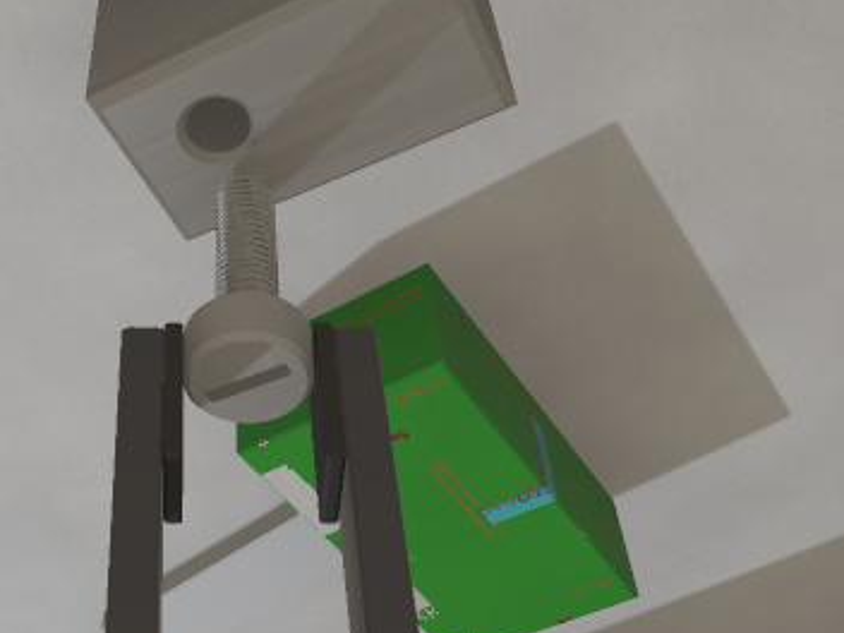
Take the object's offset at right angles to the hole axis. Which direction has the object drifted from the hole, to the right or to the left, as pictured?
It has drifted to the right.
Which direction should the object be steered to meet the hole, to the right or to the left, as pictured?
It should be steered to the left.
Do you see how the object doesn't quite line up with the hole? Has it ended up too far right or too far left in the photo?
It's ended up too far right.
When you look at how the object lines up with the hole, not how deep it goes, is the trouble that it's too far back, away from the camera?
Yes
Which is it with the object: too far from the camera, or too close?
Too far from the camera, 9 mm.
